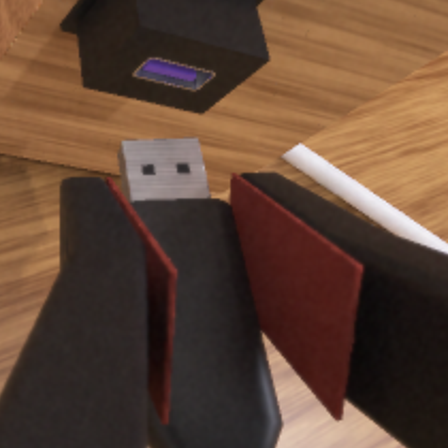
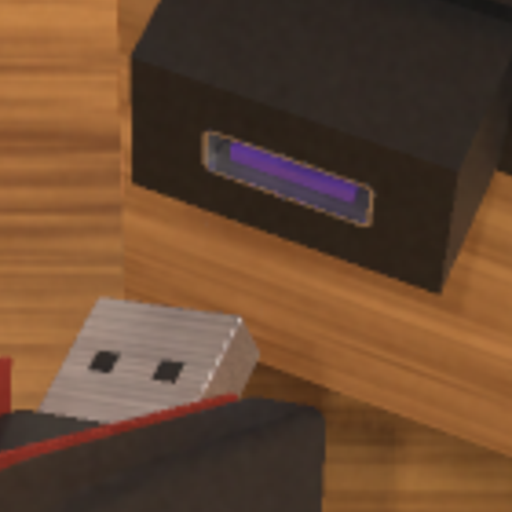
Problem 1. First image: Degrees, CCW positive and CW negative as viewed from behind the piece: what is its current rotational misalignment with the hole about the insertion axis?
23°

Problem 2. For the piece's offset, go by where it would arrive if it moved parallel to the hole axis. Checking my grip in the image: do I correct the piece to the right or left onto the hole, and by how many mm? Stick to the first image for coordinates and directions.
Right, 4 mm

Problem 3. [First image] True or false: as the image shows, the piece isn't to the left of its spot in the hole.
False

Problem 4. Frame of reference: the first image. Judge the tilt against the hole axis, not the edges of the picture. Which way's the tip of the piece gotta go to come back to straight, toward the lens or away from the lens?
Toward

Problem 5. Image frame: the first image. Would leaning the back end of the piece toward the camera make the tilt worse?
Yes
